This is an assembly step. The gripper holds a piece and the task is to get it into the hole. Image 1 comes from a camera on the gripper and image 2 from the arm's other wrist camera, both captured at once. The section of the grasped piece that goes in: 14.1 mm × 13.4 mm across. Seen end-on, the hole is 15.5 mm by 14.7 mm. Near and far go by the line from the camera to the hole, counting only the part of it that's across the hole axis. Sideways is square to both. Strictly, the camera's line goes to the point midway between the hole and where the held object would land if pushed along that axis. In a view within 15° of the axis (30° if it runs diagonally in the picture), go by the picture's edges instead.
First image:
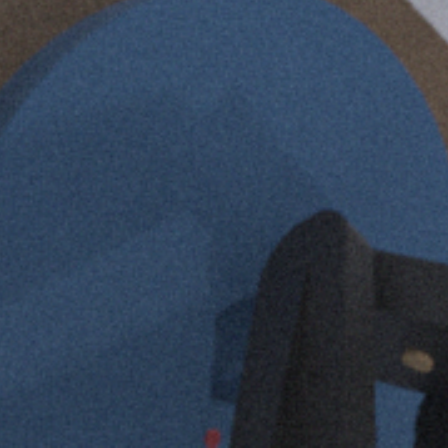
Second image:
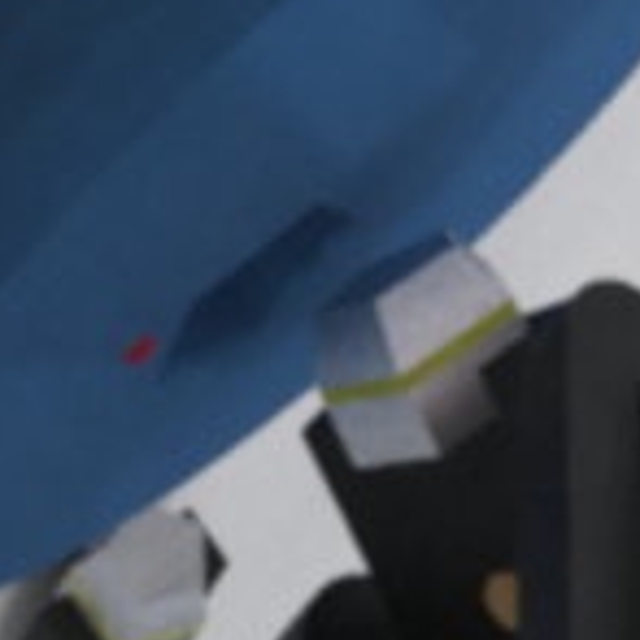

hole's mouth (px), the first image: [261, 351]
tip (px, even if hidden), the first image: [281, 294]
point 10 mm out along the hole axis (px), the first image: [304, 365]
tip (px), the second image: [391, 270]
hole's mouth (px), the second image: [258, 288]
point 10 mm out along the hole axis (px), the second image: [355, 414]
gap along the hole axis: 4.6 mm
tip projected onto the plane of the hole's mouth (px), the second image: [346, 216]
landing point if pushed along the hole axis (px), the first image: [263, 289]

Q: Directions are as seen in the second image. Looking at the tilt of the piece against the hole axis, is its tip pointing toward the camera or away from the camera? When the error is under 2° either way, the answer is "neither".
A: toward

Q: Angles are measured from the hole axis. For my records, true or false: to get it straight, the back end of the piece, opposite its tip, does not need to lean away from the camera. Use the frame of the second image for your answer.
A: True

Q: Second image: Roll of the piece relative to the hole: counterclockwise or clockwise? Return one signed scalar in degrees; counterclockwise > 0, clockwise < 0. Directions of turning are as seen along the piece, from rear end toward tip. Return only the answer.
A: -3

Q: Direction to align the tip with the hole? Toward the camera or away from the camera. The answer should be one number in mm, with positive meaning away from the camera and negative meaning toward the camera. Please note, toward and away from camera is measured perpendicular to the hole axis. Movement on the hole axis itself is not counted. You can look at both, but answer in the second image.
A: -1.5

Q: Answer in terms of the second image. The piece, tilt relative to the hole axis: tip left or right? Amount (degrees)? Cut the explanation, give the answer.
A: right, 12°

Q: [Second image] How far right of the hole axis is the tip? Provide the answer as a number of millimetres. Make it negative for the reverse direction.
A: 7.1

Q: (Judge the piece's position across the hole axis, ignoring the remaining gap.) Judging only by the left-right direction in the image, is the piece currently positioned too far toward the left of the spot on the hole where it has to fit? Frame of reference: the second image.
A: No
